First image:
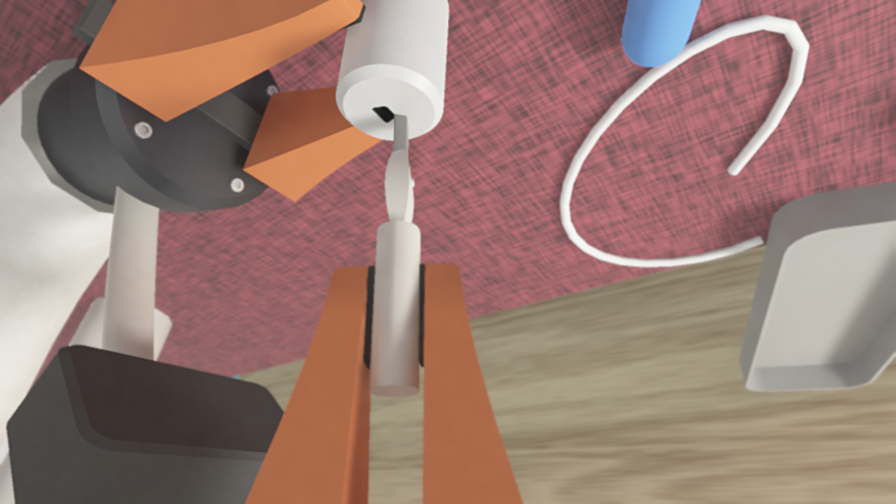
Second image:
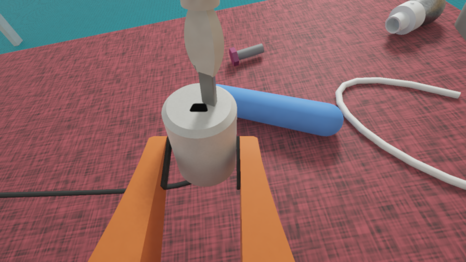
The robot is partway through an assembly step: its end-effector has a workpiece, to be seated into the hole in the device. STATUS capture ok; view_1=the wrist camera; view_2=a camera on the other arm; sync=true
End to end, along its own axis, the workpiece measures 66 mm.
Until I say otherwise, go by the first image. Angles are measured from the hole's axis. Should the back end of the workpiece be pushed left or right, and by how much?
Left, 3°
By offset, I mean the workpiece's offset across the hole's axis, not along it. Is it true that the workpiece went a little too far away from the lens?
Yes
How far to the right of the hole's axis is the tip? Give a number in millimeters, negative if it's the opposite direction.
4
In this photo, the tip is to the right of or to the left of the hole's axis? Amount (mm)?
4 mm right
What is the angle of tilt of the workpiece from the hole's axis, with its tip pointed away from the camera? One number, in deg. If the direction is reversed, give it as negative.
4
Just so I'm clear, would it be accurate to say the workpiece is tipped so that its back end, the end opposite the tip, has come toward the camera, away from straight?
Yes
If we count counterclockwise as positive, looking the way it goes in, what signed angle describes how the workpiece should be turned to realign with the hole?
29°
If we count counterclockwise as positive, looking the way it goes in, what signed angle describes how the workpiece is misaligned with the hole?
-29°
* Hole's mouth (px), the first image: [385, 113]
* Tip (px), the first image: [401, 121]
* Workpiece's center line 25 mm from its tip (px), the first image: [399, 205]
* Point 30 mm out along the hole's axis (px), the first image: [371, 222]
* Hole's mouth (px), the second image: [199, 107]
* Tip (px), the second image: [210, 102]
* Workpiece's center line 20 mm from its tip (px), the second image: [204, 47]
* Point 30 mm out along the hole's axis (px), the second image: [186, 21]
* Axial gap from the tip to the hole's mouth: 0 mm
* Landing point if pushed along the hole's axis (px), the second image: [210, 102]
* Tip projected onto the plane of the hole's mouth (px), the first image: [401, 120]
